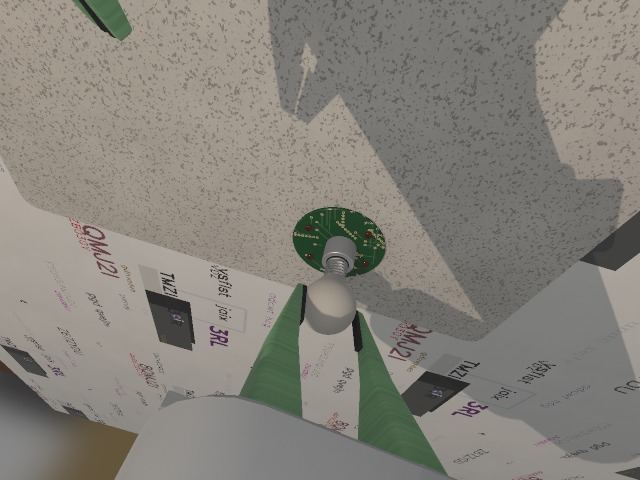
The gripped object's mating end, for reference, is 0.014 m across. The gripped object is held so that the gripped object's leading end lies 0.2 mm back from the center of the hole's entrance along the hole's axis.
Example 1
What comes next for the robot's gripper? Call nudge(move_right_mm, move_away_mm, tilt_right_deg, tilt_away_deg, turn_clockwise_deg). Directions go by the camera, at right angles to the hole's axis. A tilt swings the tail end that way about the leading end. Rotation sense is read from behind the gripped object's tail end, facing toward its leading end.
nudge(0.1, -0.2, 0, 0, 0)
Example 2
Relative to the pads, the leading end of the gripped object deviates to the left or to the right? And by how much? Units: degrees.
0 deg
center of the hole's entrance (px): x=337, y=263
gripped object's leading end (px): x=337, y=264
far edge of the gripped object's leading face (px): x=335, y=271
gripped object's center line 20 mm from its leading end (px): x=332, y=288
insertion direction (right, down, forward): [0.19, -0.68, 0.71]
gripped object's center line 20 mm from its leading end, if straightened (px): x=332, y=288
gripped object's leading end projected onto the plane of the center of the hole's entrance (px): x=337, y=264
